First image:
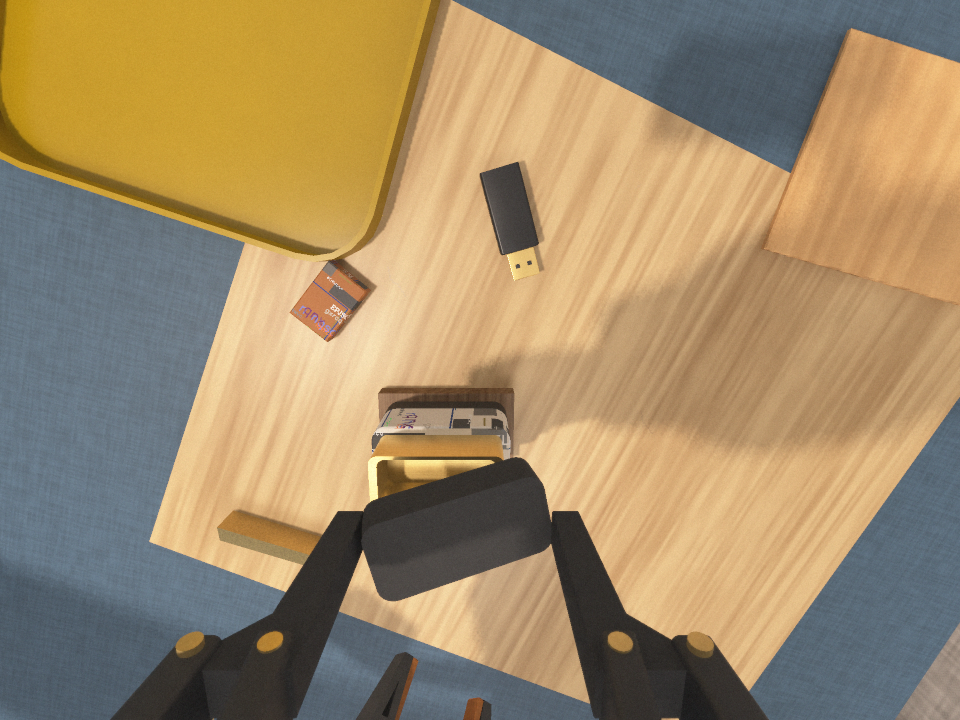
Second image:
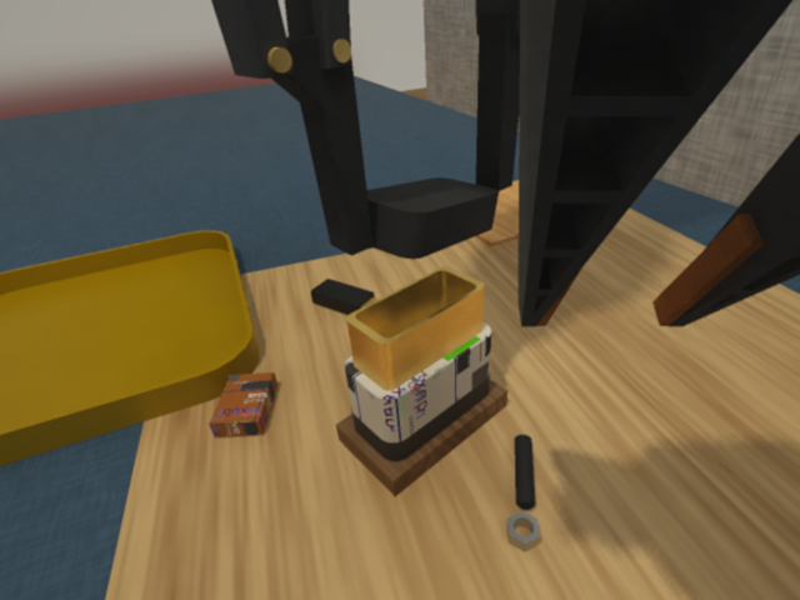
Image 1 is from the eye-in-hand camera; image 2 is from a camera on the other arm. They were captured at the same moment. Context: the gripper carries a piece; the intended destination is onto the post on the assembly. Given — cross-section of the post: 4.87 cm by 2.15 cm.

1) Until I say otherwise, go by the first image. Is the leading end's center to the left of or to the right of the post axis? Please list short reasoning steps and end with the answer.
Leading end at (454, 513), post at (436, 484)
Gap along the axis ≈ 22.5 mm
Pushed straight on, it lands at (457, 478)
Its miss has a component of 20.2 px right
Scale that way ≈ 2.78 px/mm
Offset = 20.2 / 2.78 = 7.3 mm
Answer: right
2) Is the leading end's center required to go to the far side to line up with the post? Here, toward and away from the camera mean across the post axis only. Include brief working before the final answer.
The first image: leading end at (454, 513), post at (436, 484)
The second image: leading end at (427, 232), post at (417, 300)
Let g be the gap along the axis, d the offset away from the first image's camera, and s the offset to the right in the first image
s ≈ 7.3 mm
In the first image it looks 7.7 mm out along the axis: 0.48 g + 0.88 d - 0.04 s = 7.7
In the second image it looks 22.4 mm out along the axis: 0.83 g - 0.46 d + 0.3 s = 22.4
Solving: g = 22.6 mm, d = -3.2 mm
Answer: yes
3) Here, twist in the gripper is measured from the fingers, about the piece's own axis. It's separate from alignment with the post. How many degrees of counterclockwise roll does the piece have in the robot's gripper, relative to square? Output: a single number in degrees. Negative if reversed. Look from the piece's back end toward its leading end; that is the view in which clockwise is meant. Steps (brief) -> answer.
Across its leading end, its midline runs from (370, 540) to (534, 488)
Square in the fingers, that would run from (367, 523) to (535, 503)
So it's rolled about 12° counterclockwise
Answer: 12
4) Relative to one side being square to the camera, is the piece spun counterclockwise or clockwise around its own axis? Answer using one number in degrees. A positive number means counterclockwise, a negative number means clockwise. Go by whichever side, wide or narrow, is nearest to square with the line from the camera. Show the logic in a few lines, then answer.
Across its leading end, its midline runs from (370, 540) to (534, 488)
Square to the camera, that would run from (370, 541) to (533, 486)
So it's rolled about 1° clockwise
Answer: -1
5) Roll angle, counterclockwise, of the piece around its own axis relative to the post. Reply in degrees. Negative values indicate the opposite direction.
12
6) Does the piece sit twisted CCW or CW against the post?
It sits twisted 12° CCW.
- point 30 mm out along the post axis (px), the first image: (427, 533)
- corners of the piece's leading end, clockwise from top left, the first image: (358, 503), (526, 452), (541, 522), (381, 574)
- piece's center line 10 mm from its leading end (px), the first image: (460, 532)
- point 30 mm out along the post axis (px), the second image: (413, 220)
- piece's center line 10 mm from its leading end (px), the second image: (430, 202)
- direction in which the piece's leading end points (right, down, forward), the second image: [-0.10, 0.90, 0.43]
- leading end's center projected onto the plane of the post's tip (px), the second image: (429, 289)
